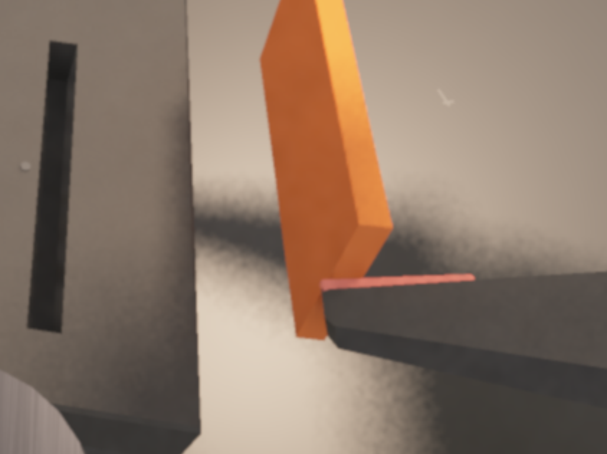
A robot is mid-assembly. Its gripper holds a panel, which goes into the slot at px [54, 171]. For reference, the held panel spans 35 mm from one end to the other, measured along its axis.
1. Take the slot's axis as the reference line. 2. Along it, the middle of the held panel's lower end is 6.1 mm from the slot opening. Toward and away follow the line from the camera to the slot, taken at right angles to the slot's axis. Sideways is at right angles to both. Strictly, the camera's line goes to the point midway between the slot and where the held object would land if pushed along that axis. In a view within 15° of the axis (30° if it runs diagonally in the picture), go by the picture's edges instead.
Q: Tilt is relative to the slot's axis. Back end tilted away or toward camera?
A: away
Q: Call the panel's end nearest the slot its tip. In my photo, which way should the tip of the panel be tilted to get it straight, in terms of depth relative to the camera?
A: Away from the camera
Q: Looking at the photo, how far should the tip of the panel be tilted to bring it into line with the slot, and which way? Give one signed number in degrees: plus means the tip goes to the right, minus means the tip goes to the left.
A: -6°
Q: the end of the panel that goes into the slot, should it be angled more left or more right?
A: left
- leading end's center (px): (287, 183)
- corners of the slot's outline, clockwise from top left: (49, 40), (78, 44), (61, 333), (26, 328)
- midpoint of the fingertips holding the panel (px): (301, 119)
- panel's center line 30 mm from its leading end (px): (332, 80)
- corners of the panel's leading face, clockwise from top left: (259, 59), (281, 61), (323, 341), (295, 338)
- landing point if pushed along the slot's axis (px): (277, 199)
